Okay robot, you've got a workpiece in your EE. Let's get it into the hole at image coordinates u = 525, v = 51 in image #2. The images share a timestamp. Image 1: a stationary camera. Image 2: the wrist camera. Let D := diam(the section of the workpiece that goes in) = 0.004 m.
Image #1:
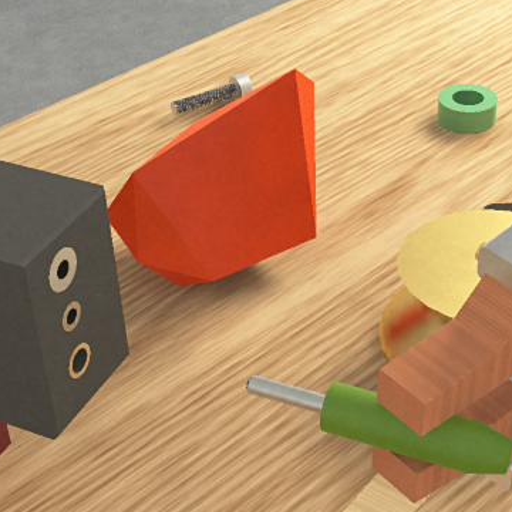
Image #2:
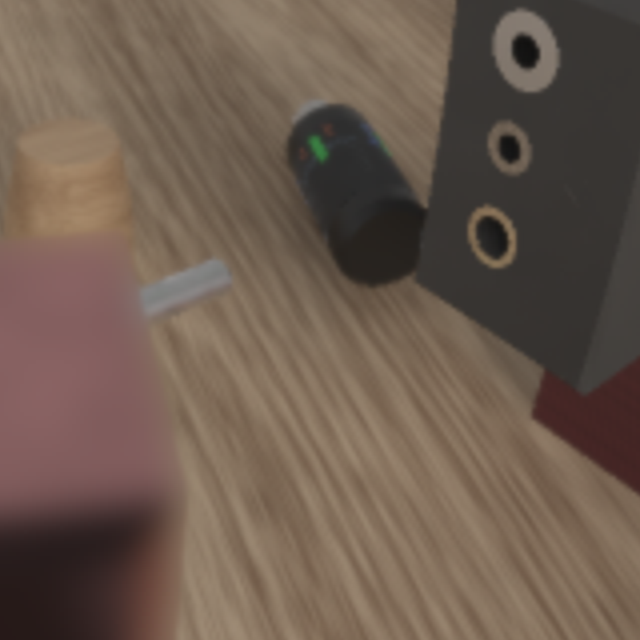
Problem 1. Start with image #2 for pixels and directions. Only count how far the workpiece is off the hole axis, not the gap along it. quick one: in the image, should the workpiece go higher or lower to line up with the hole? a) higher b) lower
a
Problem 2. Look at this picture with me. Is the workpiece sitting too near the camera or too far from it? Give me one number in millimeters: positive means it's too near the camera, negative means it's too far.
-11.0 mm
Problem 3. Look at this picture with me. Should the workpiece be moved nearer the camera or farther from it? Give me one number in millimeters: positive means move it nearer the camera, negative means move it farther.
+11.0 mm
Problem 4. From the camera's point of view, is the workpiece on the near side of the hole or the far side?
The far side.
